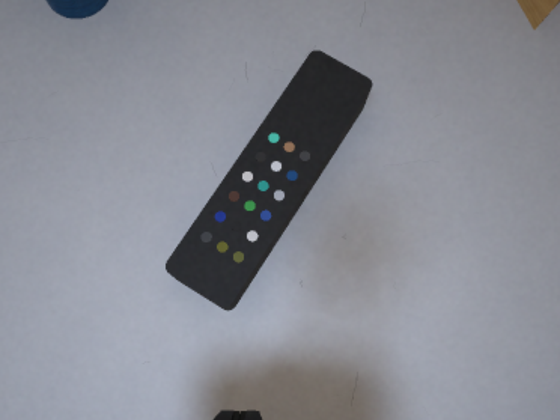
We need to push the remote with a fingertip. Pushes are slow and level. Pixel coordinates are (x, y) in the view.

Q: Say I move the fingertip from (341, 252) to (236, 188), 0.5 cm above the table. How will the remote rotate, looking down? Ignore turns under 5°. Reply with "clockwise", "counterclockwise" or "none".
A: clockwise

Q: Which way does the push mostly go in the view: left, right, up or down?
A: left
